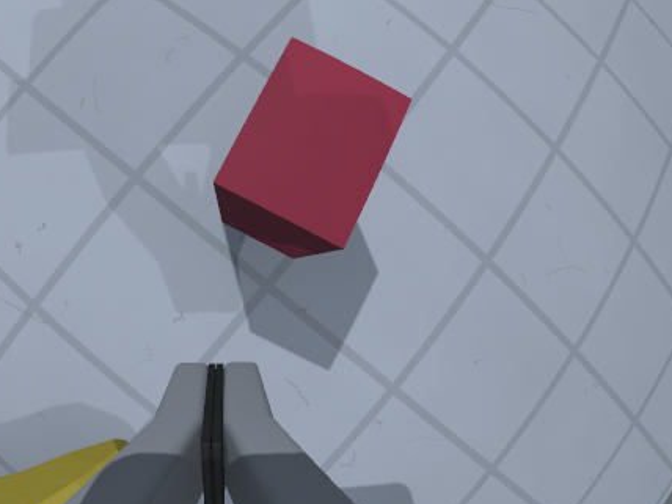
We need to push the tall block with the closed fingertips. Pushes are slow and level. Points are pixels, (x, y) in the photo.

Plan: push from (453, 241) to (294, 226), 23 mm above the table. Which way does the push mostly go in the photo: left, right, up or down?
left

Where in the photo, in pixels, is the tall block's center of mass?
(293, 175)

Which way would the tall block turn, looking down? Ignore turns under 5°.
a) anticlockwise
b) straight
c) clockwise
c
